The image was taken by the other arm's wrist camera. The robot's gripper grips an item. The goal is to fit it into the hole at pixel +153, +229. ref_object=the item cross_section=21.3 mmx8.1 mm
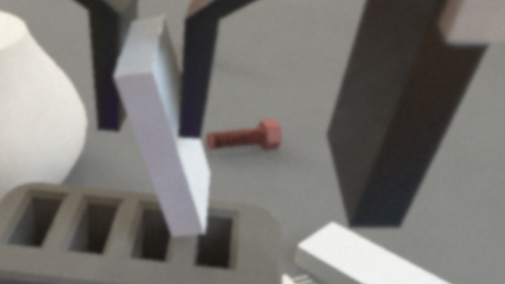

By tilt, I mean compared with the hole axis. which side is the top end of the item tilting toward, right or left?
left

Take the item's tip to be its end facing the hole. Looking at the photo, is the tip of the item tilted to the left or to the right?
To the right.

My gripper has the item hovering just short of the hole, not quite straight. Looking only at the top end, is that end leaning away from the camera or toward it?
Toward the camera.

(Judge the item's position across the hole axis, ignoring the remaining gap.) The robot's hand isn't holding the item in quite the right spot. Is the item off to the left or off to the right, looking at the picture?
It's off to the right.

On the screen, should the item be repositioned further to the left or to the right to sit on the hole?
It should be repositioned further to the left.

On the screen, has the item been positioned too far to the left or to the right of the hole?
It has been positioned too far to the right.

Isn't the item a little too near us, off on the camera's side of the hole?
No

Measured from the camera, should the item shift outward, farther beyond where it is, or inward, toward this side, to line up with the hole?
Inward

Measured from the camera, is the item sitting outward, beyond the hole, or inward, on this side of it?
Outward
